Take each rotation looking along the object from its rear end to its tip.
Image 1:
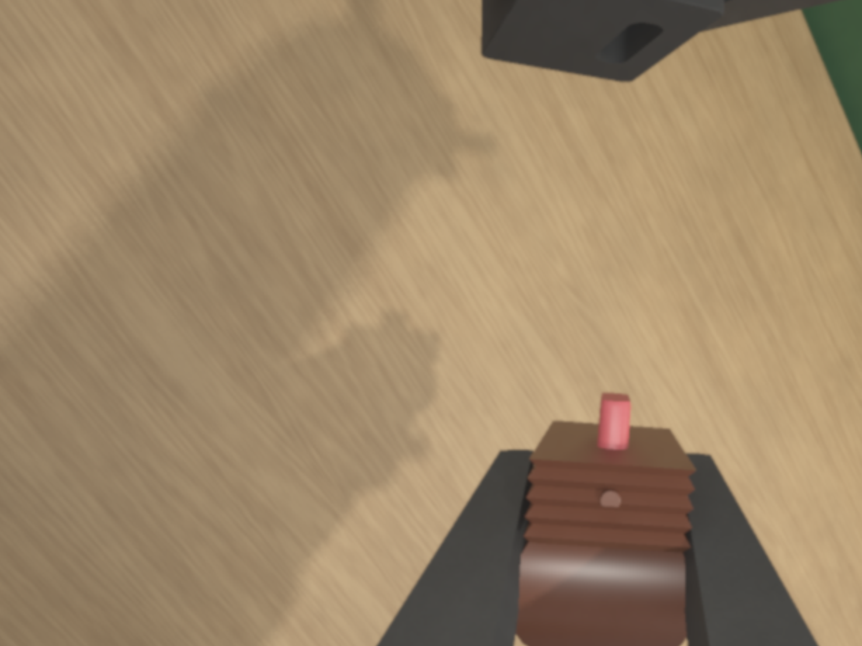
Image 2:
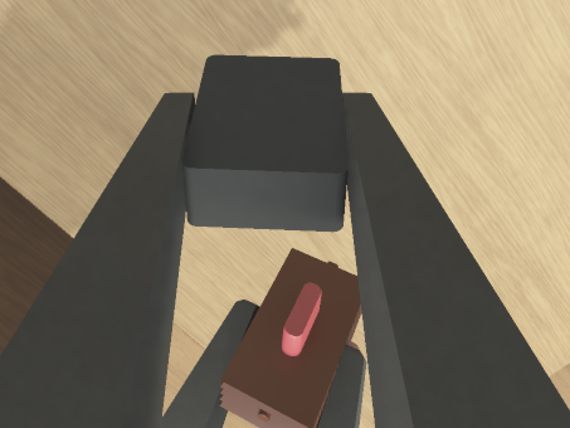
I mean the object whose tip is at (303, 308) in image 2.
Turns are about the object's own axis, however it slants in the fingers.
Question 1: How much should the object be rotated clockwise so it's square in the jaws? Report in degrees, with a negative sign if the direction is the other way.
0.0
